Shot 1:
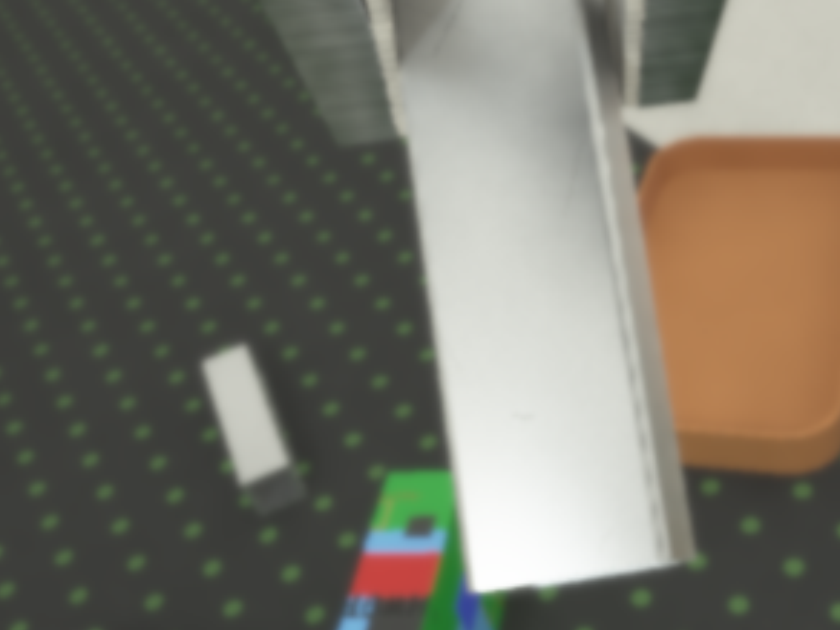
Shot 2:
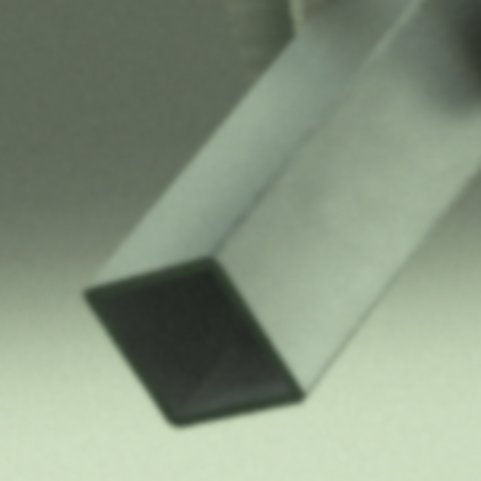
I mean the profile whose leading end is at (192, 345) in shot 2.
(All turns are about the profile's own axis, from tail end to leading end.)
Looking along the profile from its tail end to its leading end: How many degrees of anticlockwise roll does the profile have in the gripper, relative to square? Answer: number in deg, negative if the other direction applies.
-15.1

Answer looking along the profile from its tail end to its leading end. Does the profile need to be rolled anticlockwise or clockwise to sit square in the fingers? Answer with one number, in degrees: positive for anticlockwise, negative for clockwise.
+15.1

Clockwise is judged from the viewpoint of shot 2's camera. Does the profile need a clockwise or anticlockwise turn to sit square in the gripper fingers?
clockwise

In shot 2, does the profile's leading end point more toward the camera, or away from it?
toward

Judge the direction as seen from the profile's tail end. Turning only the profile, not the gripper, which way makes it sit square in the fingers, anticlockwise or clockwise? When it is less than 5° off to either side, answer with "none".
anticlockwise
